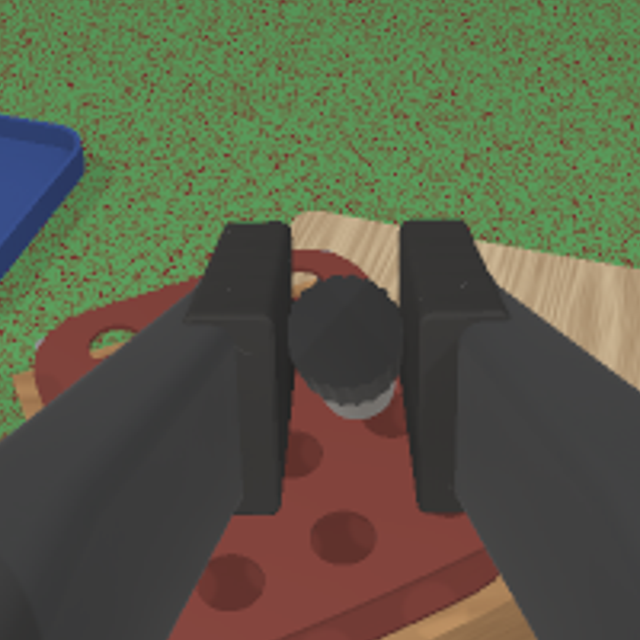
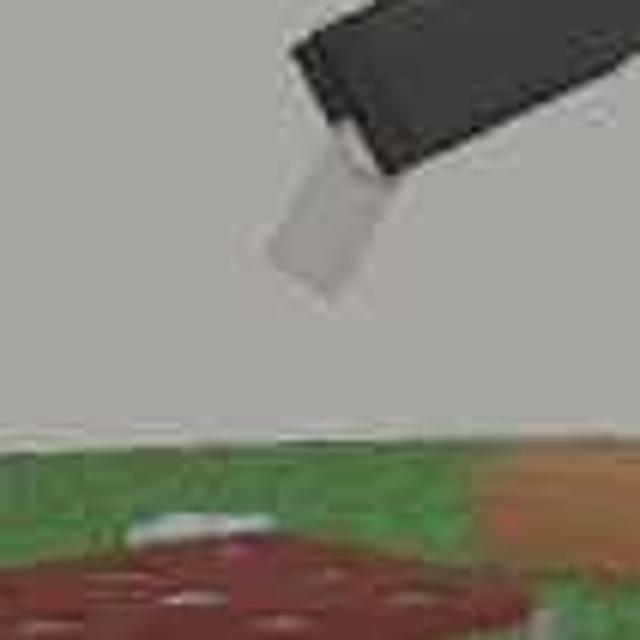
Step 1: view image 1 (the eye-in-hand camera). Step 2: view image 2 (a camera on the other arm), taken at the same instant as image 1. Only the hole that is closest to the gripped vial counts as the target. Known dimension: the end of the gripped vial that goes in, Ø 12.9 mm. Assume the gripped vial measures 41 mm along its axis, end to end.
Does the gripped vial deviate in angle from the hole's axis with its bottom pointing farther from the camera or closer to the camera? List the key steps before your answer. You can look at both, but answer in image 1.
If it were straight, the gripped vial would be seen about 42° from end-on
It's seen about 10° from end-on
Its upper end leans 42 - 10 = 32° closer to the camera, so its bottom points farther from the camera
Final answer: farther

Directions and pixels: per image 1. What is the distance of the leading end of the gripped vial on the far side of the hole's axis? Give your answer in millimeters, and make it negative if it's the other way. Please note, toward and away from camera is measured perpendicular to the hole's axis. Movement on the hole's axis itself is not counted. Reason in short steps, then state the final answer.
Image 1: bottom at (357,384), hole at (343,537)
Image 2: bottom at (300,277), hole at (322,568)
Let g be the gap along the axis, d the offset away from image 1's camera, and s the offset to the right in image 1
s ≈ 3.0 mm
In image 1 it looks 26.6 mm out along the axis: 0.55 g + 0.84 d - 0.01 s = 26.6
In image 2 it looks 47.3 mm out along the axis: 0.98 g - 0.02 d + 0.2 s = 47.3
Solving: g = 47.7 mm, d = 0.5 mm
Final answer: 0.5

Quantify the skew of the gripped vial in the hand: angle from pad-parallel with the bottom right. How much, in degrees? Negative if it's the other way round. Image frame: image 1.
3
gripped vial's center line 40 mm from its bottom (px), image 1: (344,332)
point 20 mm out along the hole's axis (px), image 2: (316,448)
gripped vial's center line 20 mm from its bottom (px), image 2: (359,170)
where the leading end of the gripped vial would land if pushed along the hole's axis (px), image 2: (316,565)
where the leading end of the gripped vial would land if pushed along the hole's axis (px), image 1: (358,534)
